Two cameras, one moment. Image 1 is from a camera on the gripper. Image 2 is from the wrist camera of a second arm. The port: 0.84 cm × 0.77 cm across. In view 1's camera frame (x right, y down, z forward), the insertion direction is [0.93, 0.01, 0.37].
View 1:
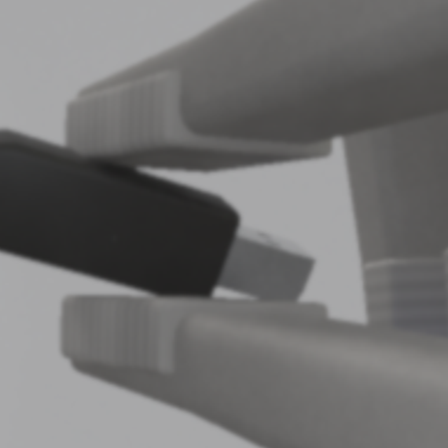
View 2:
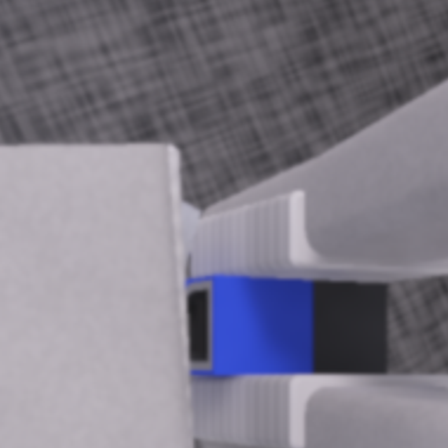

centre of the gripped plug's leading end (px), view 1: [296, 276]
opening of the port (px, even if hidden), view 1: [404, 403]
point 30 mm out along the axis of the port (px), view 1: [186, 409]
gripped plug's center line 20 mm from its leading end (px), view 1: [157, 235]
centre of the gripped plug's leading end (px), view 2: [171, 237]
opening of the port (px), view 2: [194, 326]
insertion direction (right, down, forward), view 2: [0.87, 0.00, 0.49]
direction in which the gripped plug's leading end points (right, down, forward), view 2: [0.72, 0.00, 0.69]
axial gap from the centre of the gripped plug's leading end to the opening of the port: 10.5 mm
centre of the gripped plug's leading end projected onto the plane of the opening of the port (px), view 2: [262, 242]
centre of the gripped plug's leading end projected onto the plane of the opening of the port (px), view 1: [366, 277]
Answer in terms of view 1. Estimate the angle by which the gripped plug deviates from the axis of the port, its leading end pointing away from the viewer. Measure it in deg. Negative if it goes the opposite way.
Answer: -1
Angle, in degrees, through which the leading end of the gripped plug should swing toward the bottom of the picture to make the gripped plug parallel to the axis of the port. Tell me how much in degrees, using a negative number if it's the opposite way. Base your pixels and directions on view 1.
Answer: -14
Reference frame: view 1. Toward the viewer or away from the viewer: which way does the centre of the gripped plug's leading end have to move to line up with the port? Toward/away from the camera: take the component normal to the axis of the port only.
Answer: toward
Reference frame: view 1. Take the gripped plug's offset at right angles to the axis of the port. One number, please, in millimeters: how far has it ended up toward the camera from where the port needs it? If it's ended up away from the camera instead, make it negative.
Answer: -8.9 mm
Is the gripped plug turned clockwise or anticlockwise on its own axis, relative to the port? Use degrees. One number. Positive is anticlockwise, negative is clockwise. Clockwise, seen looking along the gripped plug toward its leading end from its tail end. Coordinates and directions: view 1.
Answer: -24
